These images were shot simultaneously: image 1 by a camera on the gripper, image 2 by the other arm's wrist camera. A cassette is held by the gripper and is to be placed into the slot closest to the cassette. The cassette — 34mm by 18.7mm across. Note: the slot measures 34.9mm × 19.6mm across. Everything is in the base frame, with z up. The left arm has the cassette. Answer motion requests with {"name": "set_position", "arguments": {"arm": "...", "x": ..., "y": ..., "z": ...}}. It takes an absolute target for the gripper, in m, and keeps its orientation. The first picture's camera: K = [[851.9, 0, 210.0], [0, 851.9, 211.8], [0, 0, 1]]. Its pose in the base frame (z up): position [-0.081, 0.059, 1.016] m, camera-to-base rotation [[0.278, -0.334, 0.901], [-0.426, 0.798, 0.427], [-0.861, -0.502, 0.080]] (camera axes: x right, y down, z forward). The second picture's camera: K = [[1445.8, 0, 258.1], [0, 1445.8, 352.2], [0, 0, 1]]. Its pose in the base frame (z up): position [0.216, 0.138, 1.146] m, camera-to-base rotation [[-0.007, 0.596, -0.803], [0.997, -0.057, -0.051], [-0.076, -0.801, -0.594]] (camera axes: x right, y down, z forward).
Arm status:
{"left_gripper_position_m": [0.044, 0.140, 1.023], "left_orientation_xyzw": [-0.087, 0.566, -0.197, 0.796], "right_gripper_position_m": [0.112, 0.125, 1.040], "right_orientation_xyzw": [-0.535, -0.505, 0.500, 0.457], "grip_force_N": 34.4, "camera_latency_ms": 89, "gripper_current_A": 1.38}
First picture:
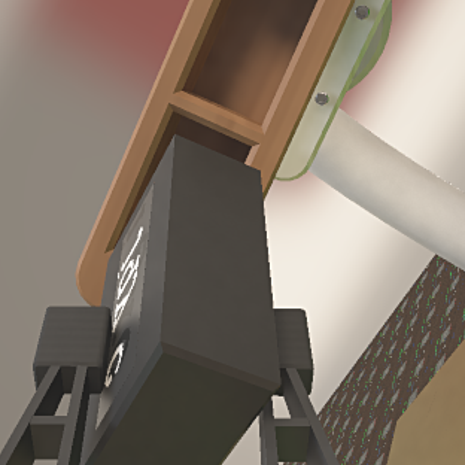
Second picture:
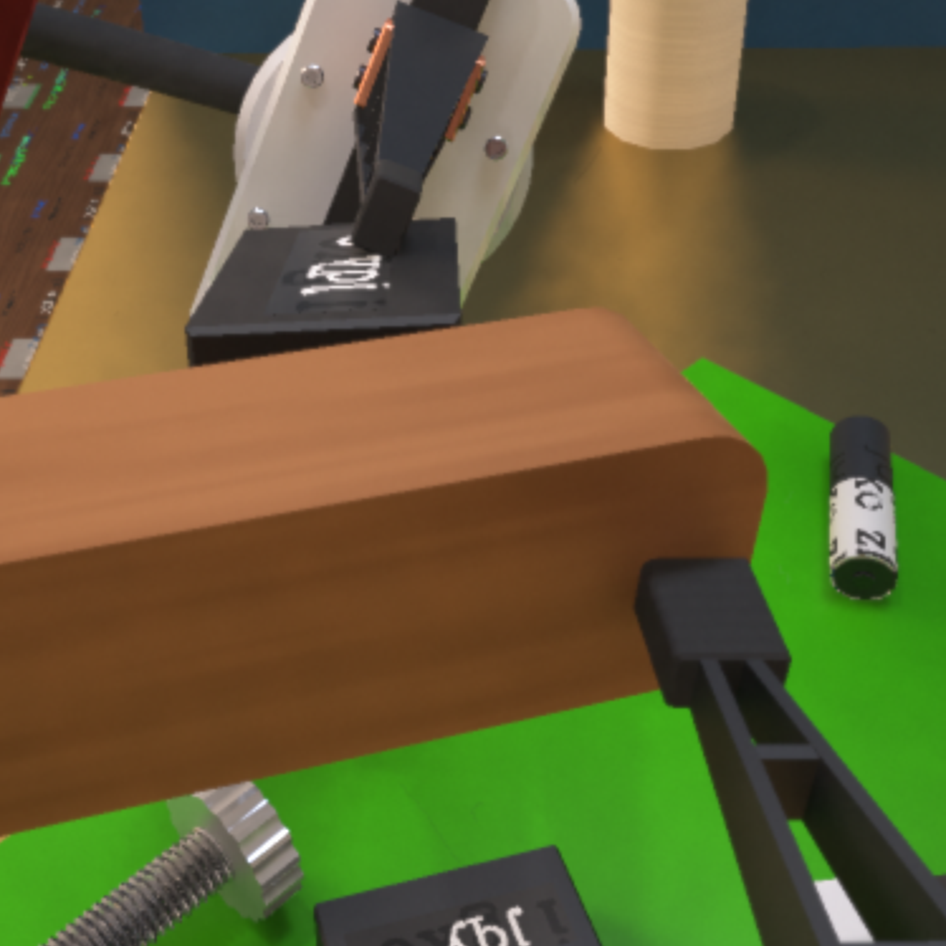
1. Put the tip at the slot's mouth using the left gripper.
{"name": "set_position", "arguments": {"arm": "left", "x": 0.060, "y": 0.145, "z": 1.027}}
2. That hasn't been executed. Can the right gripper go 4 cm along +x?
{"name": "set_position", "arguments": {"arm": "right", "x": 0.152, "y": 0.125, "z": 1.040}}
